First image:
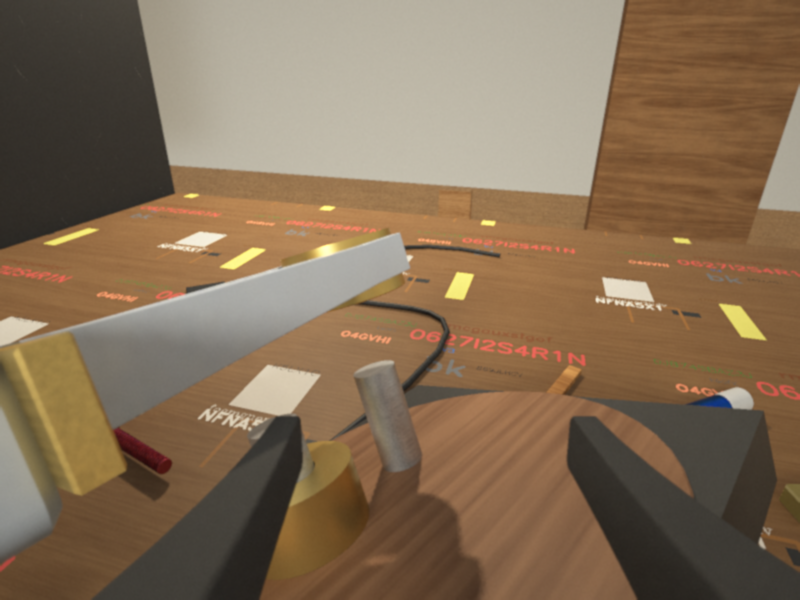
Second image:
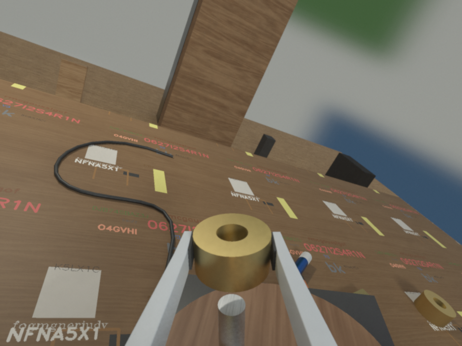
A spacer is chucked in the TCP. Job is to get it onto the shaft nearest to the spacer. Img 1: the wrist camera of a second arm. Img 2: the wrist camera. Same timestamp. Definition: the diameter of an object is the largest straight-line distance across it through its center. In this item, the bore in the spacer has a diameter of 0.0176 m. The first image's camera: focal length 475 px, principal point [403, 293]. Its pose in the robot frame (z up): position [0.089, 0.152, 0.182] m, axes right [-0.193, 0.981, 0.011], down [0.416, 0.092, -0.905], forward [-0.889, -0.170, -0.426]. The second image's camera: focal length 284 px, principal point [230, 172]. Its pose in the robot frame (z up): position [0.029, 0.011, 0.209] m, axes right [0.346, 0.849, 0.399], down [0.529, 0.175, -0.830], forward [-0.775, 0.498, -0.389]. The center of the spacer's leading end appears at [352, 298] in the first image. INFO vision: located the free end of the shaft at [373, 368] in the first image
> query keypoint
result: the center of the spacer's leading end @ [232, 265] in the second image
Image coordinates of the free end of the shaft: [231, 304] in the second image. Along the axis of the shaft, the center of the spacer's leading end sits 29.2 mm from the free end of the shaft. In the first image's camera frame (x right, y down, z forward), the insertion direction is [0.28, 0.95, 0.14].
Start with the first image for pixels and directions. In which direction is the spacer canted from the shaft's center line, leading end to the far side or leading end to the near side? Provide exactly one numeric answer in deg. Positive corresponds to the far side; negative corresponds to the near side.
-0.5
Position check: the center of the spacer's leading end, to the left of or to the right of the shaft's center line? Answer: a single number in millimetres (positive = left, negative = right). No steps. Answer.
0
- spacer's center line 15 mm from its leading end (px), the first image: [340, 260]
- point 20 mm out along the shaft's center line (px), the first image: [358, 321]
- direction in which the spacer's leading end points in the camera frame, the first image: [0.28, 0.95, 0.13]
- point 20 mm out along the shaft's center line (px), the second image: [231, 278]
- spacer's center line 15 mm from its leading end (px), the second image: [232, 243]
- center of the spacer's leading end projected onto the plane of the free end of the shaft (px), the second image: [232, 304]
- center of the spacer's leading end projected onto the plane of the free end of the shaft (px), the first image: [374, 368]
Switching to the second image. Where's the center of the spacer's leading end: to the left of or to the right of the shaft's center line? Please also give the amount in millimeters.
0 mm
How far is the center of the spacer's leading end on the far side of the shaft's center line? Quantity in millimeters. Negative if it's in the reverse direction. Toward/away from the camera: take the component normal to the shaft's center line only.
0
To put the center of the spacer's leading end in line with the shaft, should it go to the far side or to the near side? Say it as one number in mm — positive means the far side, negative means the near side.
0
